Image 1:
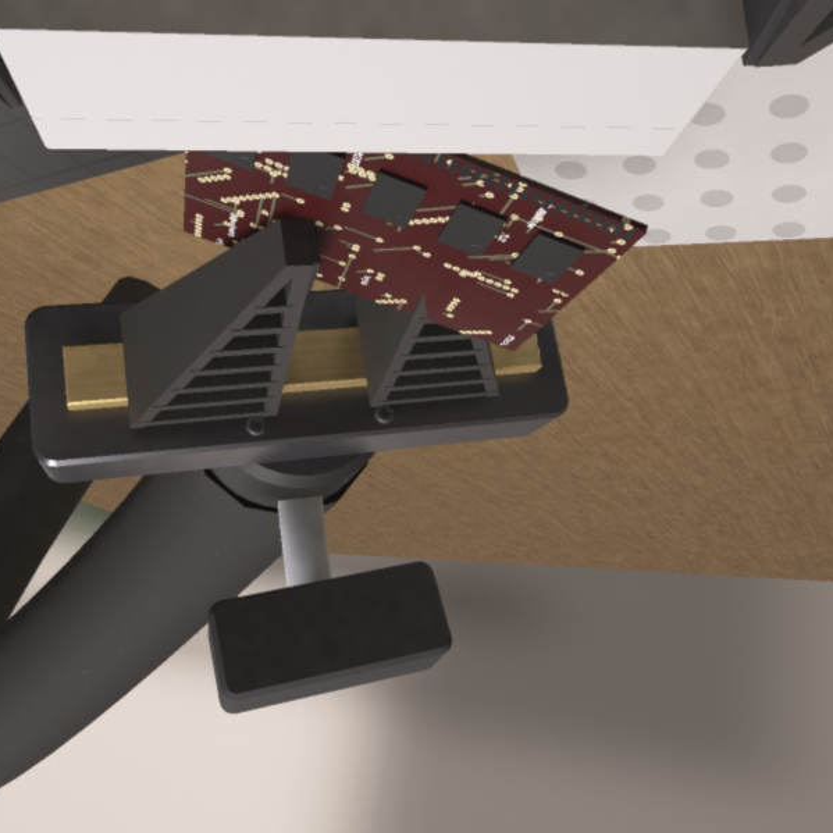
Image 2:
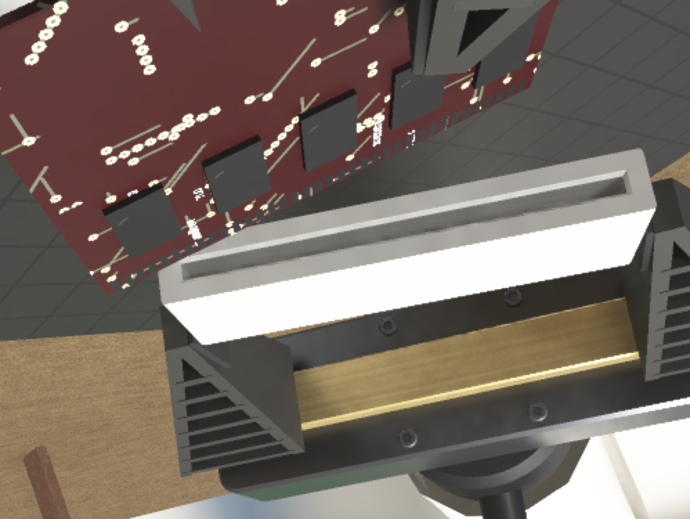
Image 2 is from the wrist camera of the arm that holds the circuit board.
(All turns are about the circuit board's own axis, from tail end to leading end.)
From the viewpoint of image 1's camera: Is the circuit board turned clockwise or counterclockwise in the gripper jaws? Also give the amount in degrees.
24.8° clockwise
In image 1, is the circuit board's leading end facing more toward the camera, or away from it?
Toward
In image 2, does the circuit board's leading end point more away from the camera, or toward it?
Away
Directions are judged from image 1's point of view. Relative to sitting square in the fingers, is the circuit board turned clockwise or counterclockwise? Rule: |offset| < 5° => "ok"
Clockwise
